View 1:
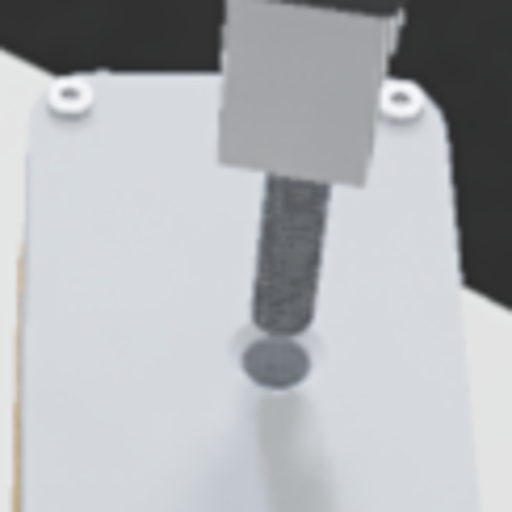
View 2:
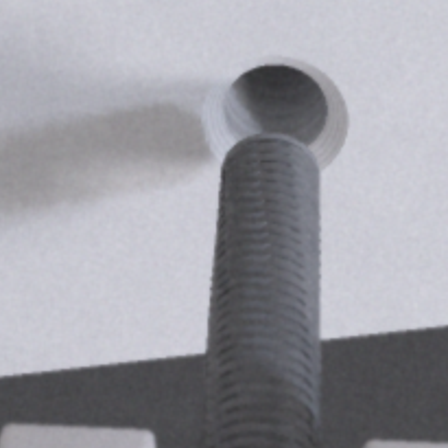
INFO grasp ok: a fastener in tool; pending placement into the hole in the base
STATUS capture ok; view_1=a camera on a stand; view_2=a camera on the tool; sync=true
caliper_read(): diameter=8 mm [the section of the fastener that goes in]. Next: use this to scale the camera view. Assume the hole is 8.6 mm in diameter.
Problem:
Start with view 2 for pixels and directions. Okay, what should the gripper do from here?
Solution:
It's lined up and straight, so guide it straight in.
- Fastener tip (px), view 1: [282, 314]
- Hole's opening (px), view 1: [277, 353]
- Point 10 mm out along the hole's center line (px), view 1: [283, 299]
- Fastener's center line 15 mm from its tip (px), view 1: [292, 230]
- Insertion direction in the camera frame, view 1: [0.04, 0.67, 0.74]
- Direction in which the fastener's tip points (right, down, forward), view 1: [0.03, 0.67, 0.74]
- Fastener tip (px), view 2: [270, 173]
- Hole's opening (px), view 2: [274, 122]
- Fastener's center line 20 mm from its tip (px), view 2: [263, 333]
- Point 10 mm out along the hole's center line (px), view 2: [271, 191]
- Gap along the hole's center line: 7 mm
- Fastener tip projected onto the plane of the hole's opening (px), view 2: [272, 122]
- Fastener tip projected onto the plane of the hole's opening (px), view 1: [277, 354]
